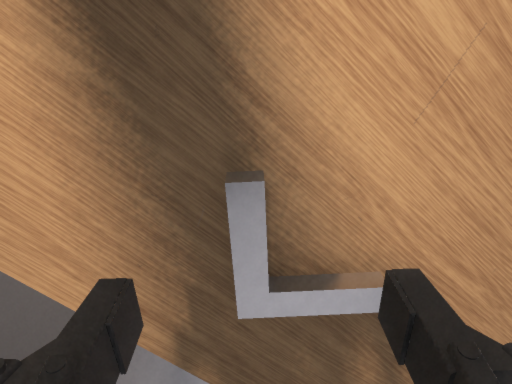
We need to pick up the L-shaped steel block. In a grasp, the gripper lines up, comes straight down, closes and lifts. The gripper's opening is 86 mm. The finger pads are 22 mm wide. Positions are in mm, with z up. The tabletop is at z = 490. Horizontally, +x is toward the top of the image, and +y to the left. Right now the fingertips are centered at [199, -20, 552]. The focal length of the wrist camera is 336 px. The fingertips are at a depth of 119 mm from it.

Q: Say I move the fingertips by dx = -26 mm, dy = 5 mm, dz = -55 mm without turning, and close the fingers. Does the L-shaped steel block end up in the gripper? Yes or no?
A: Yes

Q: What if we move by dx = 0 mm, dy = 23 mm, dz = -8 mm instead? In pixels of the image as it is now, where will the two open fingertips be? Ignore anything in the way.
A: [82, 287] and [311, 279]

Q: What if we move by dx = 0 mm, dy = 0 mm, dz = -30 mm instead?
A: [159, 252] and [357, 246]
